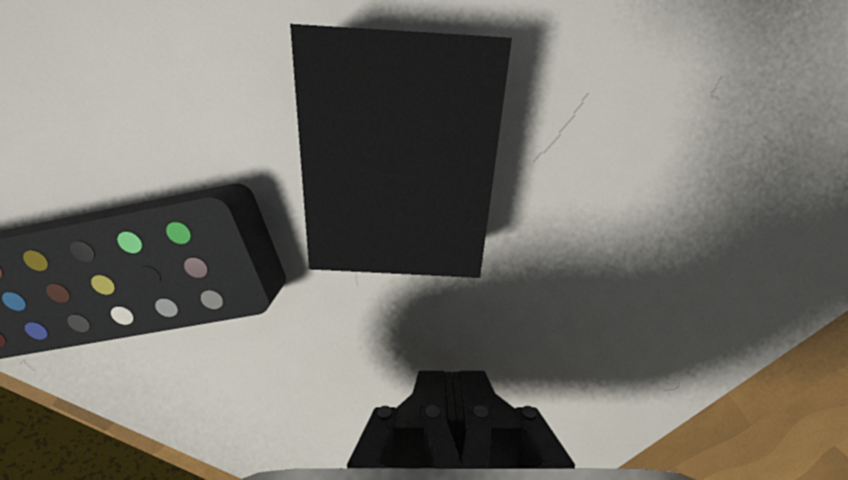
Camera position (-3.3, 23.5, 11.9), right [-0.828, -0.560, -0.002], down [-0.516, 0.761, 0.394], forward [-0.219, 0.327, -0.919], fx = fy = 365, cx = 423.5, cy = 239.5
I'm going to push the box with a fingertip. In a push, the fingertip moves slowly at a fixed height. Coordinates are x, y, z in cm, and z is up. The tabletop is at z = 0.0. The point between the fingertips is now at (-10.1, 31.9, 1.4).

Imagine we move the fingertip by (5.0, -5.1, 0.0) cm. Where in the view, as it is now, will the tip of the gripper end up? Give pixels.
(415, 217)

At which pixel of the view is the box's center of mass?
(400, 158)

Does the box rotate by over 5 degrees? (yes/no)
no

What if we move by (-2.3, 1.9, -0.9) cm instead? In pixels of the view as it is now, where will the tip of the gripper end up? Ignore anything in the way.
(466, 425)

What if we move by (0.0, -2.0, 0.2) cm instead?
(483, 360)

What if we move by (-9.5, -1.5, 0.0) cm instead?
(653, 465)

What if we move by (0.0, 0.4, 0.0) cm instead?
(445, 398)

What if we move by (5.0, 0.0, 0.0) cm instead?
(335, 331)
